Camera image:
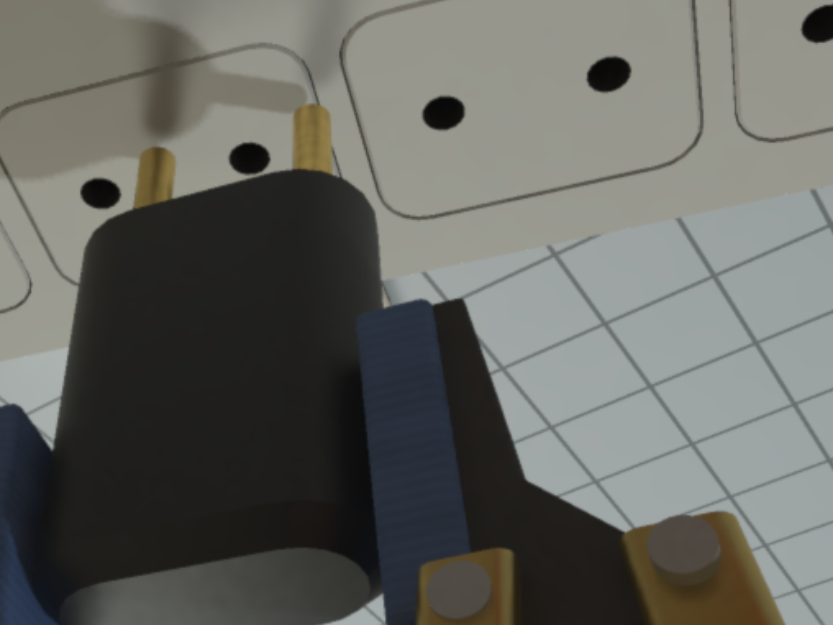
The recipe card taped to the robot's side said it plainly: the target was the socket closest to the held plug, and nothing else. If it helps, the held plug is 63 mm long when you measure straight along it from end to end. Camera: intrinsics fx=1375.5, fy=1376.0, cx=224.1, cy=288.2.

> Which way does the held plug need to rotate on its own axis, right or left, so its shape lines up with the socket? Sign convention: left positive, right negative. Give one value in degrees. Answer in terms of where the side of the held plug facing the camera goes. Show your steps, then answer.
Across its tip, its midline runs from (141, 163) to (329, 111)
Matched to the socket, that would run from (139, 158) to (330, 116)
So it's rolled about 4° left
Answer: -4

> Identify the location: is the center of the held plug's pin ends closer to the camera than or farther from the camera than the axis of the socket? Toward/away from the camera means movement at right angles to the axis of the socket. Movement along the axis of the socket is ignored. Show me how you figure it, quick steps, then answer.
Tip at (233, 137), socket at (174, 176)
Gap along the axis ≈ 2.6 mm
Pushed straight in, it lands at (233, 124)
Its miss has a component of 53.1 px closer to the camera
Scale that way ≈ 6.64 px/mm
Offset = 53.1 / 6.64 = 8.0 mm
Answer: Closer

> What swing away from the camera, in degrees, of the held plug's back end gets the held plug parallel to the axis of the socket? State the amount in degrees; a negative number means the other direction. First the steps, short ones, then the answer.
Tip at (233, 137)
50 mm back along its center line: (217, 479)
If it were straight, that would be at (236, 478)
The difference has a component of 2.0 px farther from the camera
At about 7.0 px/mm, that's 2.0 / 7.0 = 0.3 mm
Its back end leans asin(0.3 / 50) = 0° that way
Answer: 0

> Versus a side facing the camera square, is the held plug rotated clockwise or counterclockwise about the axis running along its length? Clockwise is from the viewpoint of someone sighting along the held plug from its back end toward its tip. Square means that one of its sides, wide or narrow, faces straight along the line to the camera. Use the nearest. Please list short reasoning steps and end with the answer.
Across its tip, its midline runs from (141, 163) to (329, 111)
Square to the camera, that would run from (133, 133) to (333, 142)
So it's rolled about 22° counterclockwise
Answer: Counterclockwise
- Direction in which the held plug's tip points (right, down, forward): [0.03, -0.69, 0.72]
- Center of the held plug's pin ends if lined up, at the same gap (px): (173, 190)
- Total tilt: 2°
